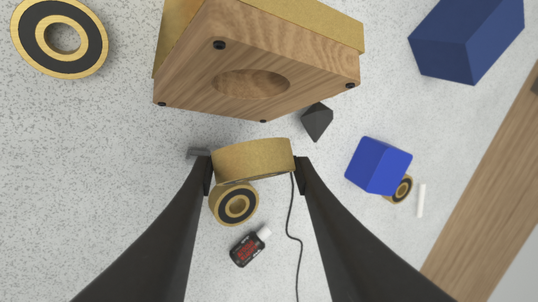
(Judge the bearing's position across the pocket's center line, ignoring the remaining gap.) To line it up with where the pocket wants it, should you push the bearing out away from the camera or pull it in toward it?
Push out

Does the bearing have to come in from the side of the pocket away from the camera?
No

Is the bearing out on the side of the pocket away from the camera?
No

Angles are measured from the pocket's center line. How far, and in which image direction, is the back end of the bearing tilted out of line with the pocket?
11° to the right

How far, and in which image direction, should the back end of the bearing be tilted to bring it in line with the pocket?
11° to the left
